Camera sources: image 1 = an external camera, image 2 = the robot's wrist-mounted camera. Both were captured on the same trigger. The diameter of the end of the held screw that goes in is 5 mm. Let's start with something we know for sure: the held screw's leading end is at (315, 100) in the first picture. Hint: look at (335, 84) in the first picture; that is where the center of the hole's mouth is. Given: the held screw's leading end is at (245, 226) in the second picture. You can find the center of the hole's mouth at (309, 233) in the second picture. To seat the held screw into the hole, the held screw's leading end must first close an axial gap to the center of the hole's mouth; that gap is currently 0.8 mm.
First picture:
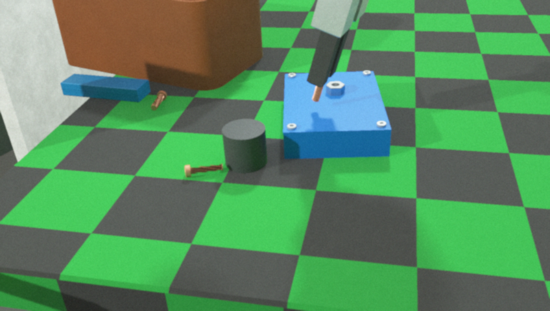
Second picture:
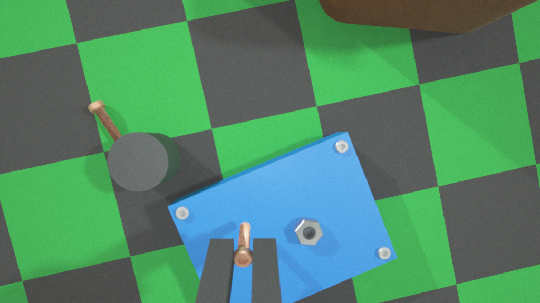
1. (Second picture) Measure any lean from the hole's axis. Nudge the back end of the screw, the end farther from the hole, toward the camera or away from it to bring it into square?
Toward the camera
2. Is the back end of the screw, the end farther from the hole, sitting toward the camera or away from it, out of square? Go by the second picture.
Away from it
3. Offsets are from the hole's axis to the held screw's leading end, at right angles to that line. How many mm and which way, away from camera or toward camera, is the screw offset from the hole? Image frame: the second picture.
11 mm toward the camera.
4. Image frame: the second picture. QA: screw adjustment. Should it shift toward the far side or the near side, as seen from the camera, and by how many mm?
Far side, 11 mm
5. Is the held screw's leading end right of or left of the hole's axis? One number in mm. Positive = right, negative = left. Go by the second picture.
-28
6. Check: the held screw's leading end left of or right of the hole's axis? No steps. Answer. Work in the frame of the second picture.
Left
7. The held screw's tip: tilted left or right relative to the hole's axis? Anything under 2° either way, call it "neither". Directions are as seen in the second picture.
Right
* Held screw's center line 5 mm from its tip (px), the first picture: (317, 94)
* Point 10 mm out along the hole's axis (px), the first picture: (335, 71)
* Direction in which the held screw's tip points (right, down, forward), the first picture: [-0.21, 0.76, 0.61]
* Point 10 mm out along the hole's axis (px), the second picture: (313, 240)
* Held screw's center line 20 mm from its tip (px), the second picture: (243, 254)
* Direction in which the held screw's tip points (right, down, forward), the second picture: [-0.04, -0.33, 0.94]
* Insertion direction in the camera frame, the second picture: [-0.05, -0.05, 1.00]
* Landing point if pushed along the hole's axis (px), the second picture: (245, 225)
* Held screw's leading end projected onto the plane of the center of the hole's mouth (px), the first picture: (315, 101)
